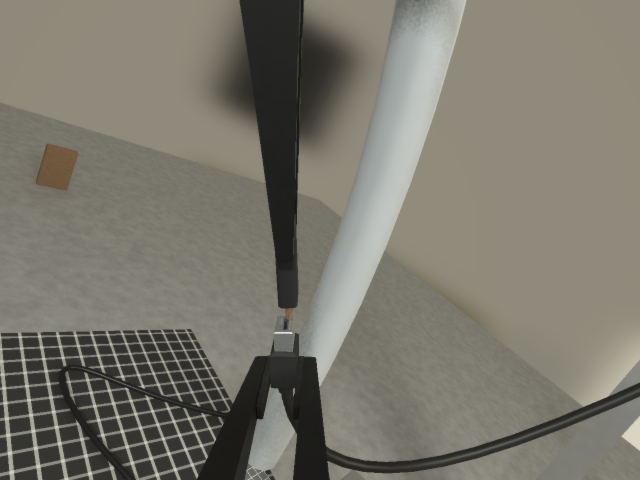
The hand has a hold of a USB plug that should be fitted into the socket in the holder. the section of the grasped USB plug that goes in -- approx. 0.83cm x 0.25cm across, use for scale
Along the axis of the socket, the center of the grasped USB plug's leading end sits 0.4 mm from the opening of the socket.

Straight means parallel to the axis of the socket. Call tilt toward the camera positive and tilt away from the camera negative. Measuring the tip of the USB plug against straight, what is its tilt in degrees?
-4.5°
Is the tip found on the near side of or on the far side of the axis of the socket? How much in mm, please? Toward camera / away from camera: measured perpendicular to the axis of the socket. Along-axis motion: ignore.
6.5 mm to the far side
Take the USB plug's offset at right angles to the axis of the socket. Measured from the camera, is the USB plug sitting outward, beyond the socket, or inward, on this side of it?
Outward
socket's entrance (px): (284, 323)
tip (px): (289, 314)
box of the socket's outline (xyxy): [279, 317, 289, 329]
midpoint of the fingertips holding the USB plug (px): (287, 246)
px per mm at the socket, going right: 2.7
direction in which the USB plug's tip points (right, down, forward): [0.01, 0.92, 0.39]
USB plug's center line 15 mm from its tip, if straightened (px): (289, 279)
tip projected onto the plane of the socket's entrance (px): (289, 315)
